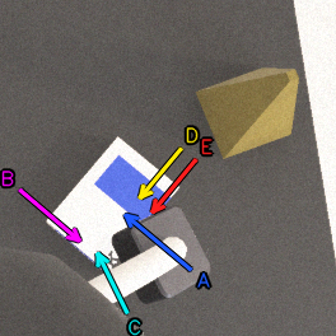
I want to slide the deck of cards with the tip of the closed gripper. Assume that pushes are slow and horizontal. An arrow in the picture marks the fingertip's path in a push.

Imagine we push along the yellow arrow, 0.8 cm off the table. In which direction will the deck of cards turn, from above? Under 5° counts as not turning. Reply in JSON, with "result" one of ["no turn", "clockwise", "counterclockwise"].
{"result": "clockwise"}
